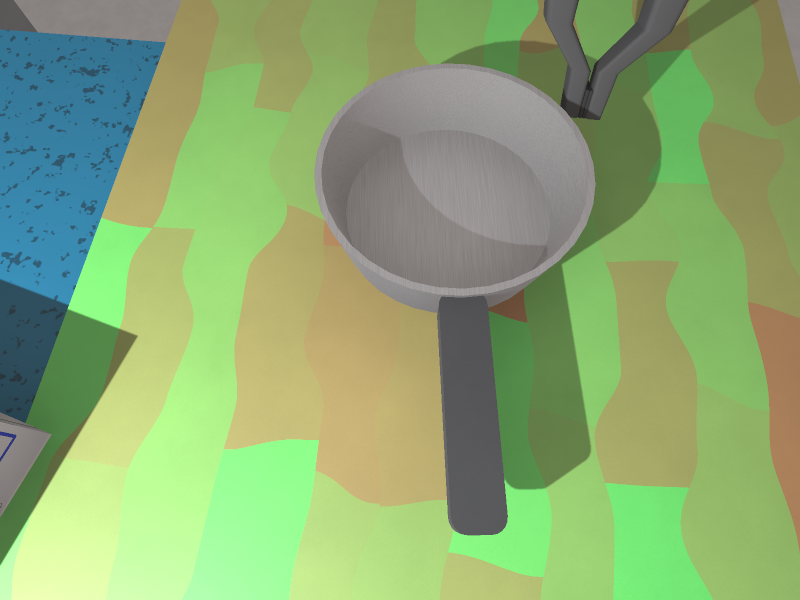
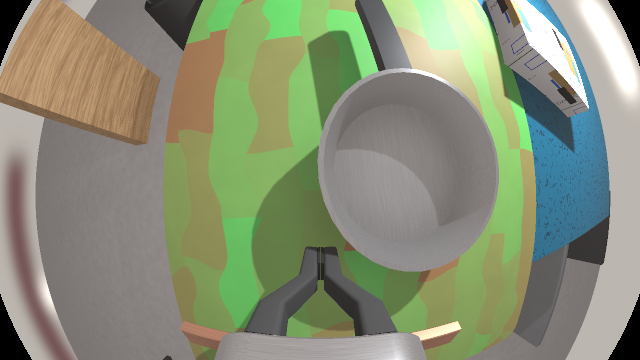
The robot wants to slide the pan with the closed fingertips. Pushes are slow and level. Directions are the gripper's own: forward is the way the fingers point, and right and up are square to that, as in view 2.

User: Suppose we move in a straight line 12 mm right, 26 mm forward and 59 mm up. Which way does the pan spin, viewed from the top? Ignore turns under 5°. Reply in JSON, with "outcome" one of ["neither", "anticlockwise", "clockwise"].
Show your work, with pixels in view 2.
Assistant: The push goes from (320, 255) to (338, 160).
In view 2, it goes mostly up.
The center of mass is at (408, 159). Projected to the push's height, it's at (414, 157).
The push's line passes left of the center of mass.
Pushing up, left of the center of mass, turns it clockwise.
Answer: {"outcome": "clockwise"}

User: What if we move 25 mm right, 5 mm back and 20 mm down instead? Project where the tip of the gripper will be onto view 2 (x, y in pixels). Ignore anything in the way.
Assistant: (355, 280)

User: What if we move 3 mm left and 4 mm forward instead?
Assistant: (316, 251)

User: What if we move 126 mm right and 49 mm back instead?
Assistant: (508, 281)

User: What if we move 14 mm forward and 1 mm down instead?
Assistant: (320, 244)

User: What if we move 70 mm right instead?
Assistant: (417, 250)
